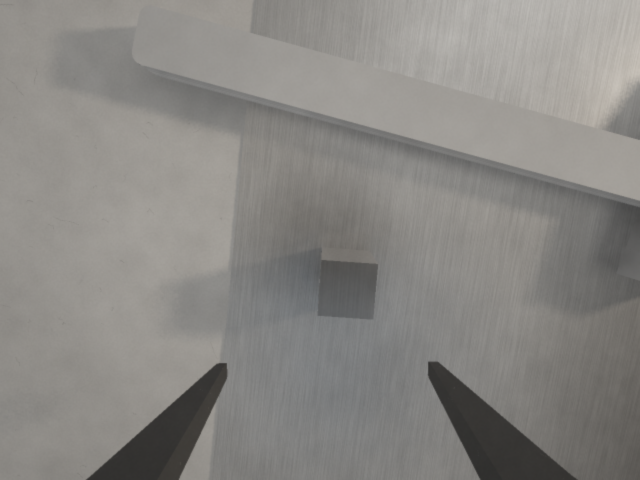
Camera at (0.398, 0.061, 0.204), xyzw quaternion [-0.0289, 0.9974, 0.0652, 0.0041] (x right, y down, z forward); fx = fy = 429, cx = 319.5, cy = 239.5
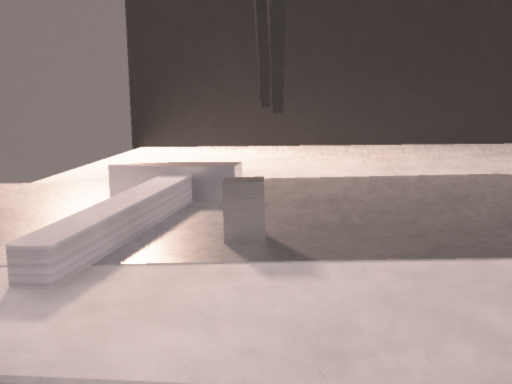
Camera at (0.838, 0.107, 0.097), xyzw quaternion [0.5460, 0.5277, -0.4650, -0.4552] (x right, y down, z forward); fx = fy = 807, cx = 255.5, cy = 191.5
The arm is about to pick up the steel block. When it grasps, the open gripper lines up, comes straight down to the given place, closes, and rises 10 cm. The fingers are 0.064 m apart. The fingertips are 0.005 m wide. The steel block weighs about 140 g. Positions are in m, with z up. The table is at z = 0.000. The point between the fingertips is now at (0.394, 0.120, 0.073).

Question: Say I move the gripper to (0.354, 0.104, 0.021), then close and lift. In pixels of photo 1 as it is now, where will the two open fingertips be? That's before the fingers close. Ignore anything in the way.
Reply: (346, 288) and (494, 287)

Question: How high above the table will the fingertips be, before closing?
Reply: 0.021 m

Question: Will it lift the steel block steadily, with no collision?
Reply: No.
